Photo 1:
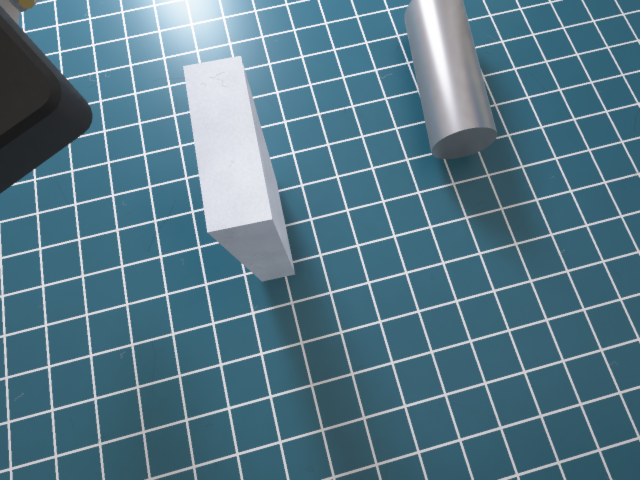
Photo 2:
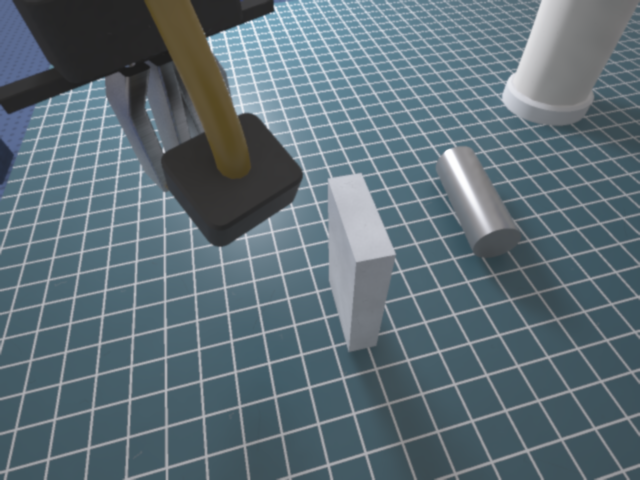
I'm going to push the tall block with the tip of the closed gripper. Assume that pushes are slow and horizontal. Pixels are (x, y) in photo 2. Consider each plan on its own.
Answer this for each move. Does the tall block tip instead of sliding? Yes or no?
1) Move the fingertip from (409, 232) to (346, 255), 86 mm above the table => Yes
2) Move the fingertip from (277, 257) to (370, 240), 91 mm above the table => Yes
